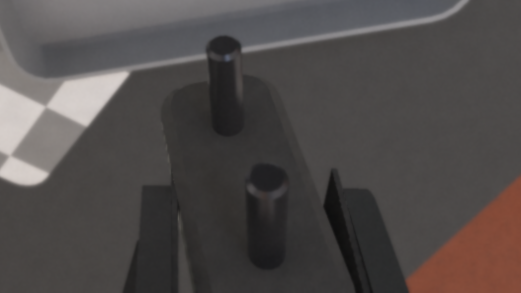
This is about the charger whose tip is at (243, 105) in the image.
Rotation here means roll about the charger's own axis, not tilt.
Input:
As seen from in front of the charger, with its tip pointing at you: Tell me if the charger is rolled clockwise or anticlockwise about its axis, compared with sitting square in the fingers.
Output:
anticlockwise
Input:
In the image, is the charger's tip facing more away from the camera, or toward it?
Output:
toward
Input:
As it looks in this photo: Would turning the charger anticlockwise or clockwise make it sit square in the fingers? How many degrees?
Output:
10° clockwise
